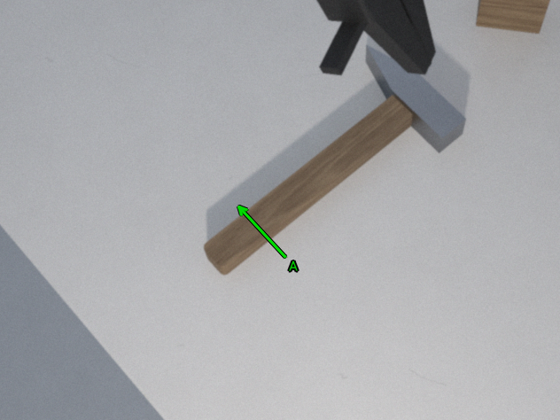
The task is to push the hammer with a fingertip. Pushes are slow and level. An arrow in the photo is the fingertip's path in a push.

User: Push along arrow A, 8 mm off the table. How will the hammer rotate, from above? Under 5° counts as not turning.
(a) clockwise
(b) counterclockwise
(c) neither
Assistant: a
